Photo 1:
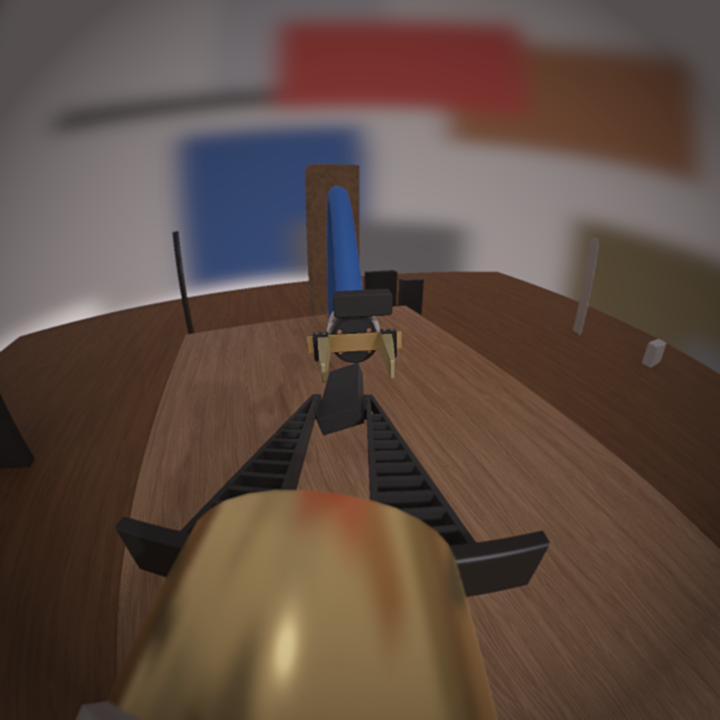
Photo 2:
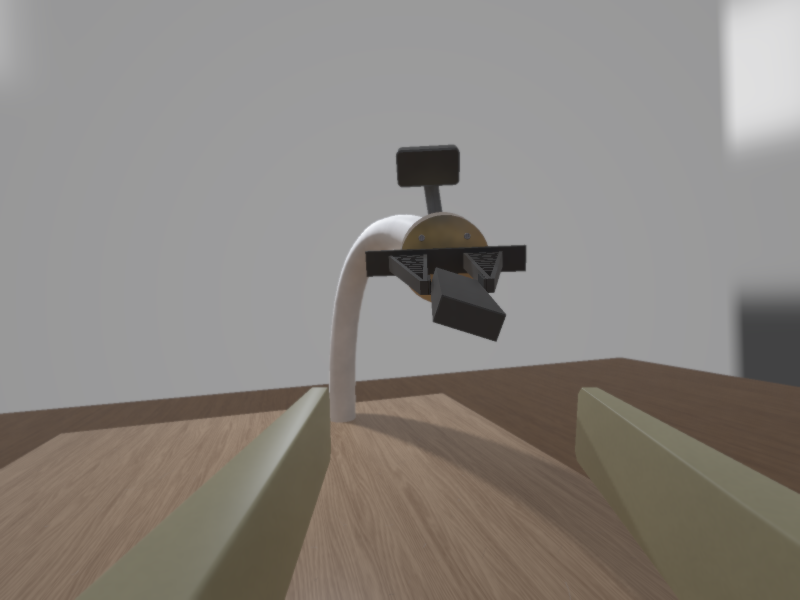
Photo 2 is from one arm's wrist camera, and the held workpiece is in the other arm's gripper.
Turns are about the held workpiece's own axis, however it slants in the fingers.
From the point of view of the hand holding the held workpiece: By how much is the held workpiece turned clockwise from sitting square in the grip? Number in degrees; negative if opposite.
-20
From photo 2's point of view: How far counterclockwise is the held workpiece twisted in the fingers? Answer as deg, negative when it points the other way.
-20
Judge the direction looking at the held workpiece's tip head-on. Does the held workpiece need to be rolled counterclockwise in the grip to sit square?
Yes
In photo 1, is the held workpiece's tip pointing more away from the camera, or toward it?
Away
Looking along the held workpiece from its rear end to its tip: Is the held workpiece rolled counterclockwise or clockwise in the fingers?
Counterclockwise
